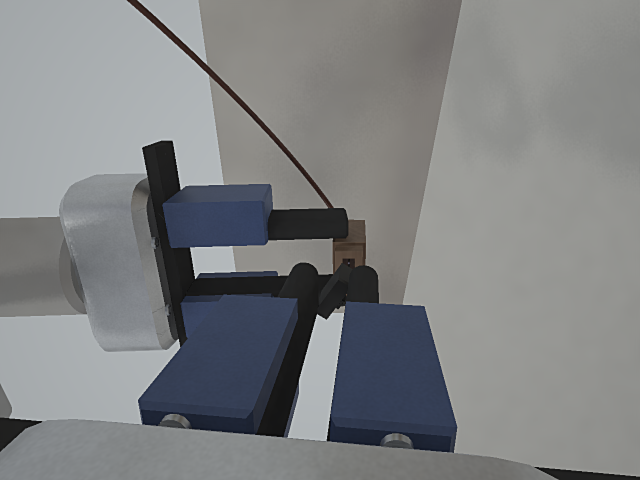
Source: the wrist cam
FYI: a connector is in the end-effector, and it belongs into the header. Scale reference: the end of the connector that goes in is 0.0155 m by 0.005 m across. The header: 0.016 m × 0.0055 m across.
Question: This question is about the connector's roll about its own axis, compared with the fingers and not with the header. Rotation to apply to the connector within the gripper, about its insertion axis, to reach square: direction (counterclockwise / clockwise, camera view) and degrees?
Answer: counterclockwise, 31°
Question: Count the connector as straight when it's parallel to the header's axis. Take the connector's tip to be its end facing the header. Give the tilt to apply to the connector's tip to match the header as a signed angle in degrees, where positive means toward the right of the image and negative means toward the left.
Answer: -3°
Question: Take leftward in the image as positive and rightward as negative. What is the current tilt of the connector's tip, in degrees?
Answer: -3°
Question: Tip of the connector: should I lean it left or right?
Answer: Left.
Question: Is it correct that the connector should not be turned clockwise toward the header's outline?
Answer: Yes
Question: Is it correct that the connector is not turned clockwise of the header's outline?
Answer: No
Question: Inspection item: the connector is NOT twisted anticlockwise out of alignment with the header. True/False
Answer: True
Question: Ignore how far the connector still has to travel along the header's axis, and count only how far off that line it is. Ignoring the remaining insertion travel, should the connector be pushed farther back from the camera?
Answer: Yes.
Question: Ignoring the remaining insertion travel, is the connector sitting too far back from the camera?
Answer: No.
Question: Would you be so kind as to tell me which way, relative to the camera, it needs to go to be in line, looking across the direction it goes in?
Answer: Away from the camera
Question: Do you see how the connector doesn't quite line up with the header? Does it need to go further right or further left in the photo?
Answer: It needs to go further right.
